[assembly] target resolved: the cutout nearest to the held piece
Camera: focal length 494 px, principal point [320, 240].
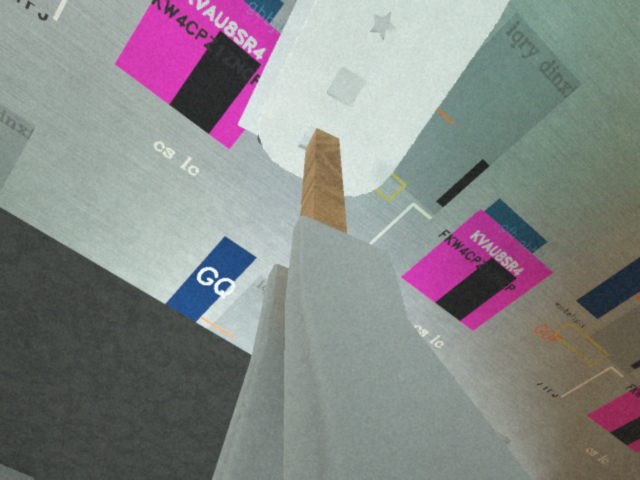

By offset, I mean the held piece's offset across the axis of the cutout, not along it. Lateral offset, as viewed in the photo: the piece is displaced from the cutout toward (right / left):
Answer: Right
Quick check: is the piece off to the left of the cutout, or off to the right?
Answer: It's off to the right.
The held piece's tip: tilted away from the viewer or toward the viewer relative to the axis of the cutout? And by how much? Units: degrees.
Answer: 1° away
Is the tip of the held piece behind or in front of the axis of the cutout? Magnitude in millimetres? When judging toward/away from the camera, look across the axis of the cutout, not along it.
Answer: 6 mm in front
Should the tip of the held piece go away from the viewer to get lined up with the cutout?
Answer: yes
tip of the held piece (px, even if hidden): [322, 143]
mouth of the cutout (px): [315, 142]
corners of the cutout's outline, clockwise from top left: [310, 125], [332, 137], [320, 158], [298, 146]
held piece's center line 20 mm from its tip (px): [322, 169]
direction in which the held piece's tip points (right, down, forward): [0.00, -0.52, 0.85]
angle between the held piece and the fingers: 1°
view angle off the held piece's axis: 21°
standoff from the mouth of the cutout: 18 mm
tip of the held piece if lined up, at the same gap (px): [313, 162]
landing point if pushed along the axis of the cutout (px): [323, 124]
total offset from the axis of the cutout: 7 mm
